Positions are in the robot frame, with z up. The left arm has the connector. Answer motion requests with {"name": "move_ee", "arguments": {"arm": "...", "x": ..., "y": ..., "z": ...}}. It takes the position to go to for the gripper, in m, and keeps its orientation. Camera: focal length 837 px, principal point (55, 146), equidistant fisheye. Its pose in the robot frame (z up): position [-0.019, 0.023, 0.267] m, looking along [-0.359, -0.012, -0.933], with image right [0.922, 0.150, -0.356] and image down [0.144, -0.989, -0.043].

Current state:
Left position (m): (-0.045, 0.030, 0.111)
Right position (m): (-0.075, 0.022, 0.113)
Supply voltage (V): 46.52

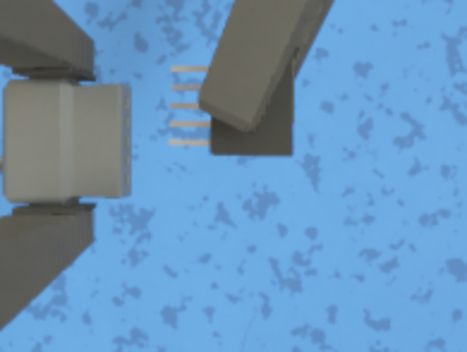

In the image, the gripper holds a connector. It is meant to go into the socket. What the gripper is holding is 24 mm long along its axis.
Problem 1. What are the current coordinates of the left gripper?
(-0.045, 0.030, 0.111)
